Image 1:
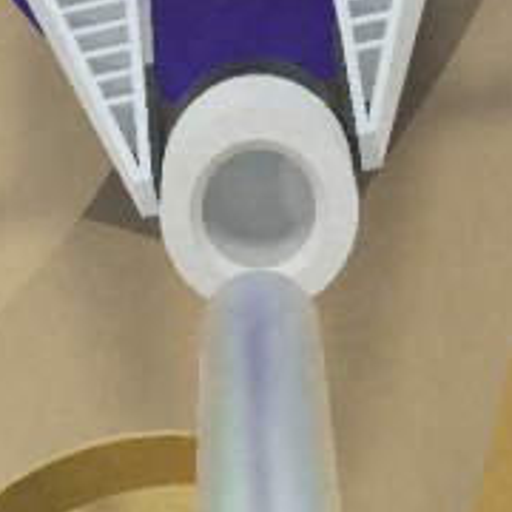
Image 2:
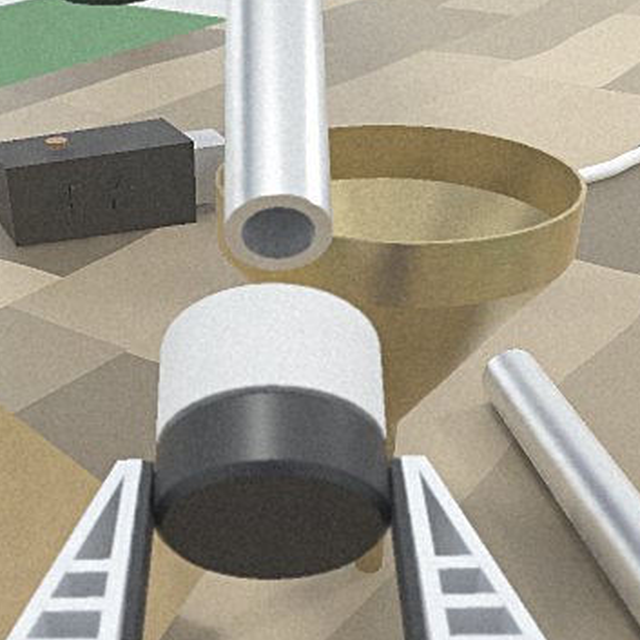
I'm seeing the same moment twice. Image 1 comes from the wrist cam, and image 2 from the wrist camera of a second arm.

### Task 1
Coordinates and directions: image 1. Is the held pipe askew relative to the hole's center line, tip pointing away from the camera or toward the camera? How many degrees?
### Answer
Away, 2°

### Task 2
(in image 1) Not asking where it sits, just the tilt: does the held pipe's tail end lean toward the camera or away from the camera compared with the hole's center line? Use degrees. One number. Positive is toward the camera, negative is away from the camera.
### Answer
2

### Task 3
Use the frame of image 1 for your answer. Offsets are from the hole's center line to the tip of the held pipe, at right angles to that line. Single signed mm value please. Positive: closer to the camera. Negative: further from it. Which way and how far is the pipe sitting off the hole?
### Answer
-5.4
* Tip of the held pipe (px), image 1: (260, 331)
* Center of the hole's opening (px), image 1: (259, 214)
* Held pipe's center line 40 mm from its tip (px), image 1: (266, 470)
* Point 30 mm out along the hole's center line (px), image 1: (263, 302)
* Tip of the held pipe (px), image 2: (278, 233)
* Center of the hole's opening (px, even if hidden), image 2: (270, 358)
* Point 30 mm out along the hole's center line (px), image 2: (268, 179)
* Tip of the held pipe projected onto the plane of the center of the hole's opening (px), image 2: (280, 384)
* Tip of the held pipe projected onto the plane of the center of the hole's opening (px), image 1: (256, 256)
